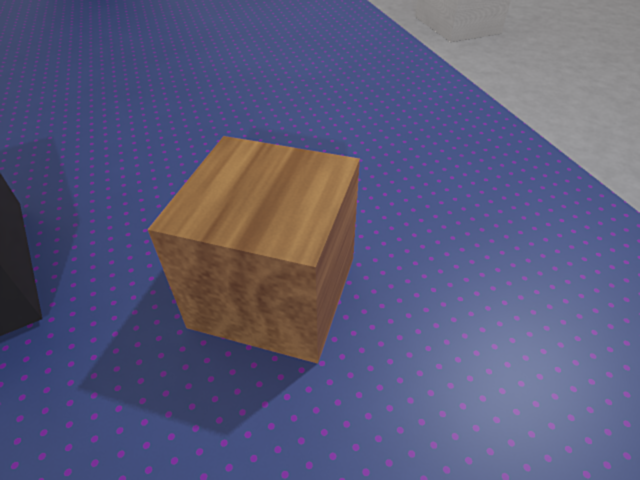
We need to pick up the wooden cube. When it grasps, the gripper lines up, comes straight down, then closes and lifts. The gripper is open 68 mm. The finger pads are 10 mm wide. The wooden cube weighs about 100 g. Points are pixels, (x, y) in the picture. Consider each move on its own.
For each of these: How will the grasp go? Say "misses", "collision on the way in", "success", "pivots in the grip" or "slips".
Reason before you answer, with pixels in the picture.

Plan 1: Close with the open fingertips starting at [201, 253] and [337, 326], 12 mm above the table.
Way in: clear.
The fingers overlap it by 43 mm from their tips.
Width at the pads: 59 mm
Once gripped, the pads press on it about 15° from head-on.
Weight: about 100 g
Center of mass: [269, 246], 8 mm horizontally from the middle of where it's gripped
The pads can hold that.
Answer: success

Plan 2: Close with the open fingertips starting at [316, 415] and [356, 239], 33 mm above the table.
Way in: a finger hits the wooden cube at [349, 180].
Answer: collision on the way in
